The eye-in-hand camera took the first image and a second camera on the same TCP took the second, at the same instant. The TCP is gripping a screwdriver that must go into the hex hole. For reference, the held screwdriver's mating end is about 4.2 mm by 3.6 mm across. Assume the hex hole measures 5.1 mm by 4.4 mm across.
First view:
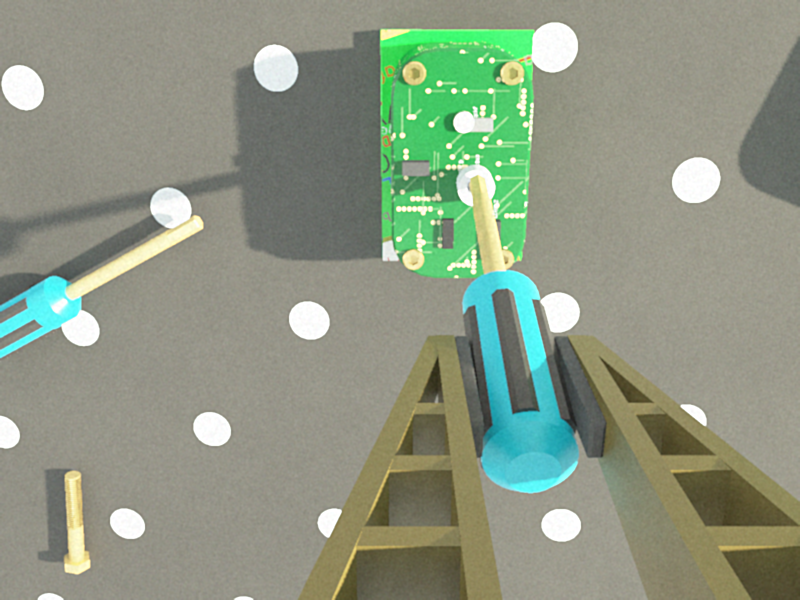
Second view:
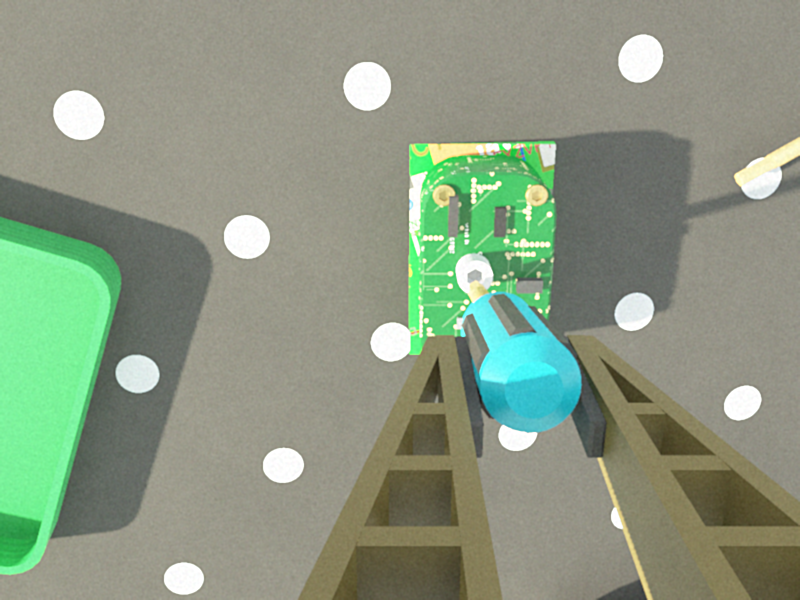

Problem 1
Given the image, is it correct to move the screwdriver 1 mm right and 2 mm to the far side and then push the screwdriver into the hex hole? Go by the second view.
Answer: No. That move goes the wrong way. Swing the screwdriver's back end 3 deg left and 12 deg to the far side, pivoting on its tip. Move the screwdriver 1 mm right and 2 mm to the near side. Then slide it straight in.
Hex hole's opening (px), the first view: (476, 188)
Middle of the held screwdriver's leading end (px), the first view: (477, 181)
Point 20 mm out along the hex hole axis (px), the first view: (484, 210)
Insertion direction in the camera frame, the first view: [0.00, -0.37, 0.93]
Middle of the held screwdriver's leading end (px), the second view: (475, 288)
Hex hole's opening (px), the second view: (475, 277)
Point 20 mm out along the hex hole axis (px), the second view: (482, 308)
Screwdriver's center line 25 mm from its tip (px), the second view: (485, 305)
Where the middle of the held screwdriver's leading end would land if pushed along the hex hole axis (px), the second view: (474, 285)
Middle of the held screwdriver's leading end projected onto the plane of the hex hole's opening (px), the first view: (476, 179)
